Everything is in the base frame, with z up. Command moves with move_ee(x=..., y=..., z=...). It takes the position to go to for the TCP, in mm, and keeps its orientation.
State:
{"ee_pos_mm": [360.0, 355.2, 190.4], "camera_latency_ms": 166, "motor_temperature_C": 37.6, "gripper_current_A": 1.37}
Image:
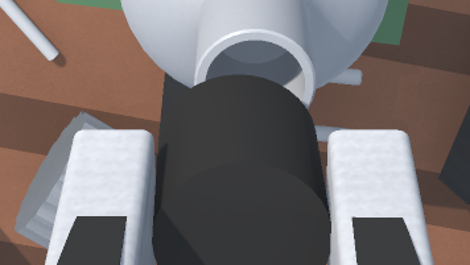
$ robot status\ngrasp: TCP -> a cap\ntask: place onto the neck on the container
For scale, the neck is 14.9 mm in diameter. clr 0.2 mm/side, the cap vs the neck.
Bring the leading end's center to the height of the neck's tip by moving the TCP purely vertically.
move_ee(x=360.0, y=355.2, z=187.5)

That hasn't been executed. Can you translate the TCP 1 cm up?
move_ee(x=360.0, y=355.2, z=200.4)
